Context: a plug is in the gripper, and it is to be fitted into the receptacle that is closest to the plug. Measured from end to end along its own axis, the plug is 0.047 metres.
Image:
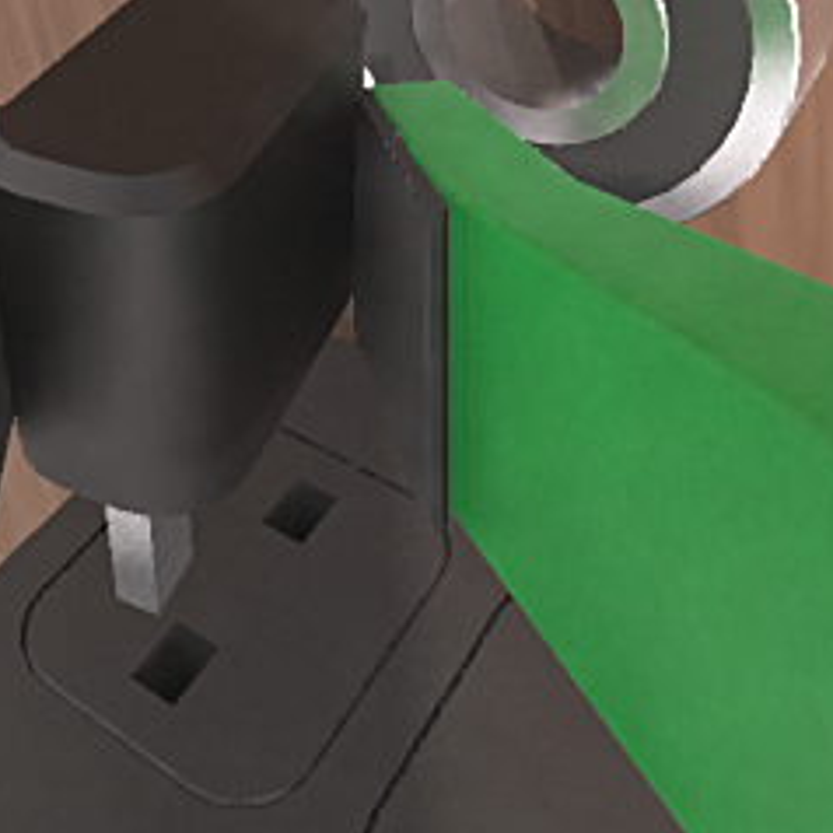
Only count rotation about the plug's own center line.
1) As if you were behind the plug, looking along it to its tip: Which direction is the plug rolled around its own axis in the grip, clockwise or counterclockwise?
clockwise
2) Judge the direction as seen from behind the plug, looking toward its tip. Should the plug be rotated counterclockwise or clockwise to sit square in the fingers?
counterclockwise
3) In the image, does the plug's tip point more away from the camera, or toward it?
away
